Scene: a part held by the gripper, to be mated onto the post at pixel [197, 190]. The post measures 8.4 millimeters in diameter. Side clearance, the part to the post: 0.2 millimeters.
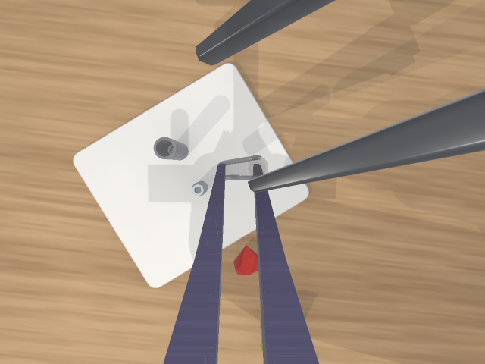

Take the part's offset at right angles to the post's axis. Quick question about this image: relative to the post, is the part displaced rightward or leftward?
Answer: It's displaced rightward.

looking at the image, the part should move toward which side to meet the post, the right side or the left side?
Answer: the left side

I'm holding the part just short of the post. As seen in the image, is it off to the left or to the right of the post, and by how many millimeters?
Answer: To the right, 16.3 mm

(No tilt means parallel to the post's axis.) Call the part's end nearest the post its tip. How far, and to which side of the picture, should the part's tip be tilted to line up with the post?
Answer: 20° to the right

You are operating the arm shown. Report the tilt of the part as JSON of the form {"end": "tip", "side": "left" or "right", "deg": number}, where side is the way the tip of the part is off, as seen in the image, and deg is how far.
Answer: {"end": "tip", "side": "left", "deg": 20}

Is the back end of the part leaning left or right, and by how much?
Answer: Right, 20°

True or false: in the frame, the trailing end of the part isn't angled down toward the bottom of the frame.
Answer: True

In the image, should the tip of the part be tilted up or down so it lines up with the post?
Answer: up

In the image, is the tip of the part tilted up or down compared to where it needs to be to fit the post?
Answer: down

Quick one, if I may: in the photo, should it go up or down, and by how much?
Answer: Down, 11.6 mm

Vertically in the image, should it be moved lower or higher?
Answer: Lower
